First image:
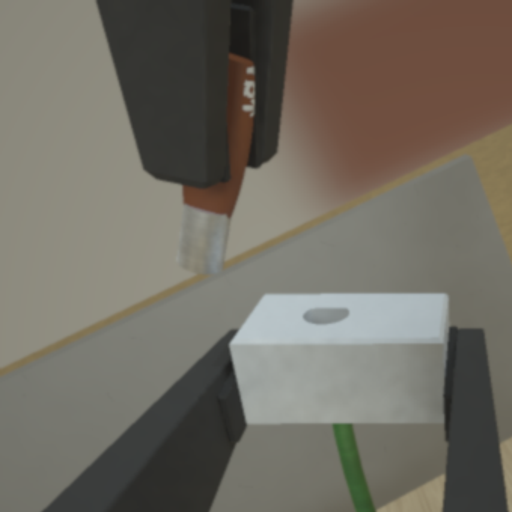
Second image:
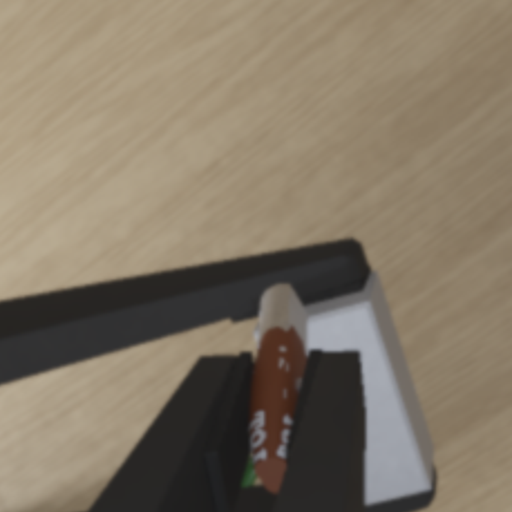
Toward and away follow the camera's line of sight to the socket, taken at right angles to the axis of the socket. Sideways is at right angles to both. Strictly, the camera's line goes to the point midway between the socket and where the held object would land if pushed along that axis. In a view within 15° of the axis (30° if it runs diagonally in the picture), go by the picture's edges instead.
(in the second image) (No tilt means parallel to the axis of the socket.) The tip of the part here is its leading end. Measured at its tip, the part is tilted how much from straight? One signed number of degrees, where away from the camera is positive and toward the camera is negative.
-15.3°
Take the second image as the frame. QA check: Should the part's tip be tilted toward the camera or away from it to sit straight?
The tip should be tilted 15.3° away from the camera.
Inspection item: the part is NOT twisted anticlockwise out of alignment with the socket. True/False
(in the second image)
False
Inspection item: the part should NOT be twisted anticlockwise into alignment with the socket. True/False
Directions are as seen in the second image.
True
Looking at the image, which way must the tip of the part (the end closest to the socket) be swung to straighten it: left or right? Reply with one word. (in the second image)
right
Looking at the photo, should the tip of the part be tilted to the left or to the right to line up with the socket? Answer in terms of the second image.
To the right.
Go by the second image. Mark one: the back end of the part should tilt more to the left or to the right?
left
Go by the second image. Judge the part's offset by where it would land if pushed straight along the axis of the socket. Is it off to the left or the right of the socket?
left
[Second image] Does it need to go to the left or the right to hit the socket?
right
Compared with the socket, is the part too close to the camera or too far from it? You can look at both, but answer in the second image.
Too close
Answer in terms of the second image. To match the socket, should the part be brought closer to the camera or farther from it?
Farther
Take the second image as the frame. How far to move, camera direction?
18 mm away from the camera.
